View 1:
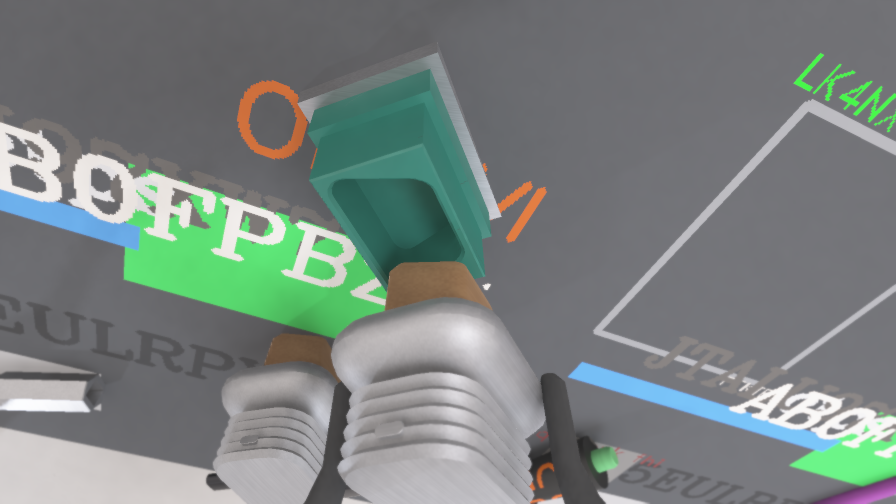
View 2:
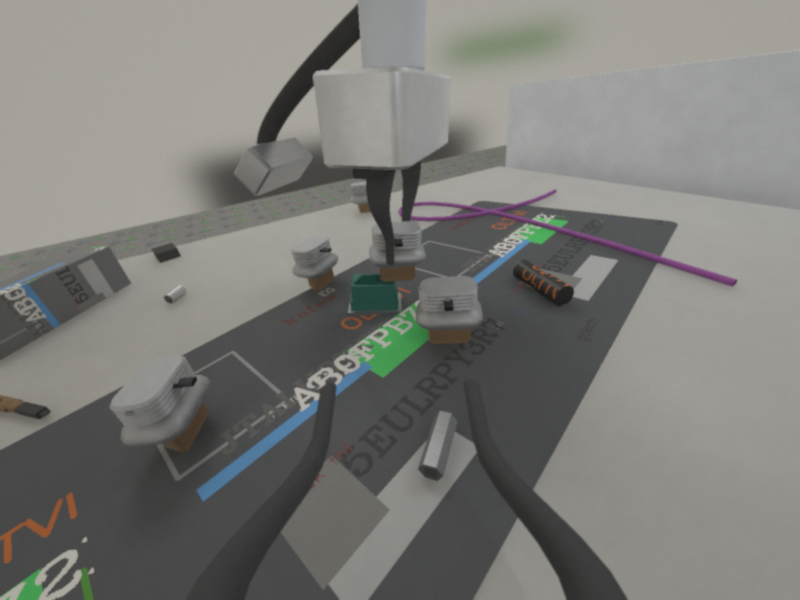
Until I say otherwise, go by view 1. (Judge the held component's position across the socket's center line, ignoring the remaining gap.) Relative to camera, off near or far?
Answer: Far

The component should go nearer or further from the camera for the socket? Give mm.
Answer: Nearer, 18.2 mm.

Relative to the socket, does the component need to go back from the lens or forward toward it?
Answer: Forward toward the lens, 18.2 mm.

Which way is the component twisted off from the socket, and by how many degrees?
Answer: Counterclockwise, 4.3°

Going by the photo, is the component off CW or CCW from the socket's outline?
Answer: It's off 4.3° CCW.

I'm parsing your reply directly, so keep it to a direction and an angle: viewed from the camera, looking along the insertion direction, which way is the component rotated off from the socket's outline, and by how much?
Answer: counterclockwise 4.3°

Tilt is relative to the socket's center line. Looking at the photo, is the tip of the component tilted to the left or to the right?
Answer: To the right.

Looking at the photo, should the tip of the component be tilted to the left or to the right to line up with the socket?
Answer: To the left.

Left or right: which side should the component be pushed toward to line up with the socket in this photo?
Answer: left

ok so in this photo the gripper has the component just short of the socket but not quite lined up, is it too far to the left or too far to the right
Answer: too far to the right

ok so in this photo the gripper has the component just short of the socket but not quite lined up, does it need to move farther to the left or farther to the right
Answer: farther to the left
